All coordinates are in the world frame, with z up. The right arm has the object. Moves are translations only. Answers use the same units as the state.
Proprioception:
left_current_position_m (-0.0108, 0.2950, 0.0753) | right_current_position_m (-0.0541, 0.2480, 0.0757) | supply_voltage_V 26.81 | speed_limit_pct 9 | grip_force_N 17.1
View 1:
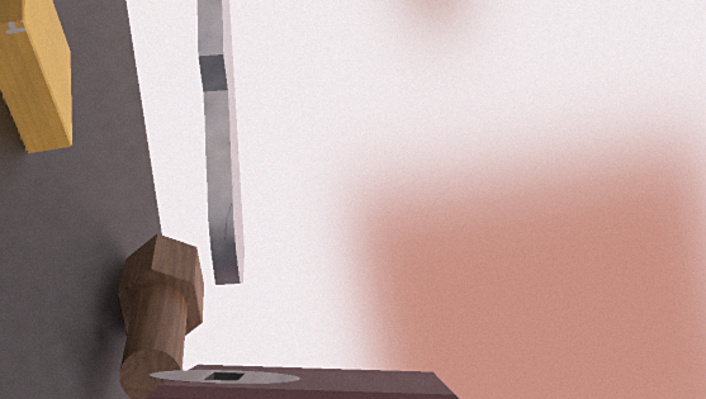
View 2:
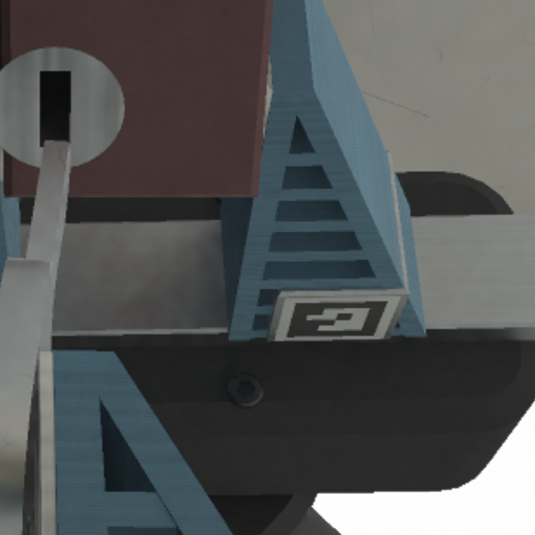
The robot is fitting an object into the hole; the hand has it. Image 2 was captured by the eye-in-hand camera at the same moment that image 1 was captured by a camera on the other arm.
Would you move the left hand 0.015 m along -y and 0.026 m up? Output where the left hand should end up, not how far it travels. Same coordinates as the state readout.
(-0.0108, 0.2800, 0.1013)
